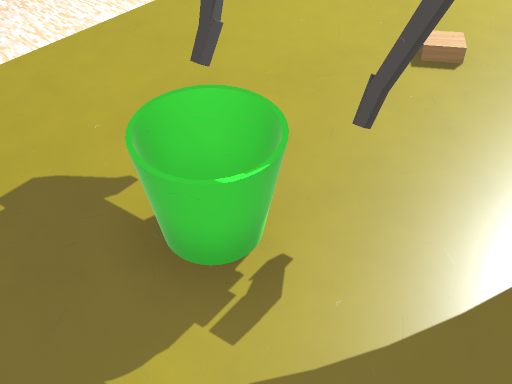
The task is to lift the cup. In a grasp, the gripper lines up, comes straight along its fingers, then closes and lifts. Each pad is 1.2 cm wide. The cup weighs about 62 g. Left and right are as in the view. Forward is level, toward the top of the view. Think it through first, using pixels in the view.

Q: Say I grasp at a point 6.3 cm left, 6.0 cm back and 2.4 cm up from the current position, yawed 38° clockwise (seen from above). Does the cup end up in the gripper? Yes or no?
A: Open fingertips: (137, 65) and (177, 190)
Their height above the table: 8.5 cm
Way in: clear.
Between the pads: nothing. They close 1.0 cm short of it.
Answer: No
